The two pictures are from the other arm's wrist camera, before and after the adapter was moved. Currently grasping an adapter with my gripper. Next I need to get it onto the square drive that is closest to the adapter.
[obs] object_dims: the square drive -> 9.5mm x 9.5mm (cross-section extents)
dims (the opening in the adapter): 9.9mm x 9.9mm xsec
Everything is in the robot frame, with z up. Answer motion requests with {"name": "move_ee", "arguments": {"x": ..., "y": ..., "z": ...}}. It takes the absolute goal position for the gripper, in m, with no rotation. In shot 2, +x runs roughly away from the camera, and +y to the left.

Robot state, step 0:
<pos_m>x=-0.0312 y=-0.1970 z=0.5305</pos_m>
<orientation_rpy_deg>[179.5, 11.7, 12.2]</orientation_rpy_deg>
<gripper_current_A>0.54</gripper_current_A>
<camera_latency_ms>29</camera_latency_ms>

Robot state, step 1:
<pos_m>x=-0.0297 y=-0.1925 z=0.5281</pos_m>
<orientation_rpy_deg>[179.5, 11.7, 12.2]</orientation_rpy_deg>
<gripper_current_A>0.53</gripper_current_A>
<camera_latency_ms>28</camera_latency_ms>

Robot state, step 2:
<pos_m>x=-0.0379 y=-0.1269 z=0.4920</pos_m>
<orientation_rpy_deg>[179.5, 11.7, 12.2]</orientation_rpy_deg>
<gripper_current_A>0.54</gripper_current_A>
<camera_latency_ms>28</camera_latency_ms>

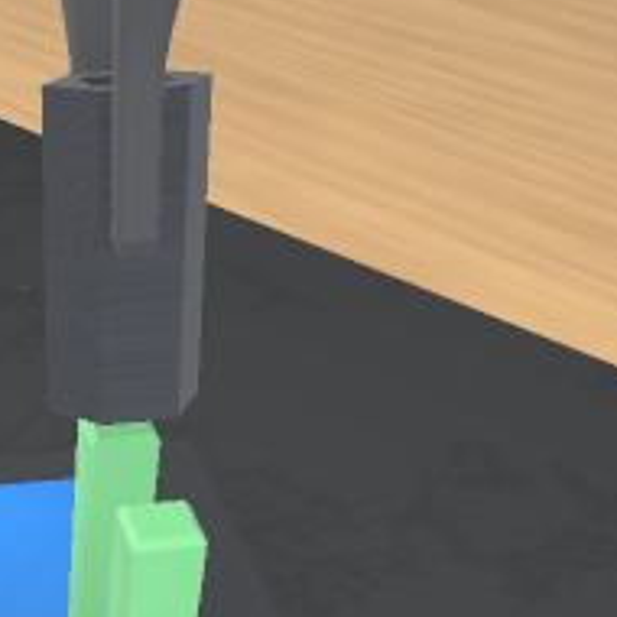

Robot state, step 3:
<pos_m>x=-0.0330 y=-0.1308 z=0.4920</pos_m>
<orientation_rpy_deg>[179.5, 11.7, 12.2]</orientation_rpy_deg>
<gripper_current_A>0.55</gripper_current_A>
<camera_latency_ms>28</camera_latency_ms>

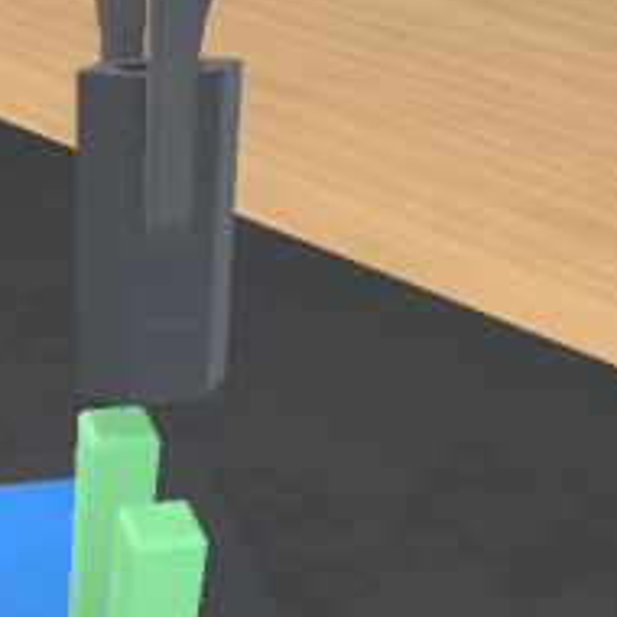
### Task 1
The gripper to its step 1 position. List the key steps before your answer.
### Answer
Now at x=-0.0330 y=-0.1308 z=0.4920
Move by x=0.0033 y=-0.0617 z=0.0361
x: -0.0330 + 0.0033 = -0.0297
y: -0.1308 - 0.0617 = -0.1925
z: 0.4920 + 0.0361 = 0.5281
Answer: {"name": "move_ee", "arguments": {"x": -0.0297, "y": -0.1925, "z": 0.5281}}

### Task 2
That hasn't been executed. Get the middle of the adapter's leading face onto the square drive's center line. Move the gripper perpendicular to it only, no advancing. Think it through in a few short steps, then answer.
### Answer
Now at x=-0.0330 y=-0.1308 z=0.4920
Move by x=-0.0009 y=0.0039 z=0.0000
x: -0.0330 - 0.0009 = -0.0339
y: -0.1308 + 0.0039 = -0.1269
z: 0.4920 + 0.0000 = 0.4920
Answer: {"name": "move_ee", "arguments": {"x": -0.0339, "y": -0.1269, "z": 0.4920}}

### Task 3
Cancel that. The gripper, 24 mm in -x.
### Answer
{"name": "move_ee", "arguments": {"x": -0.0570, "y": -0.1308, "z": 0.4920}}
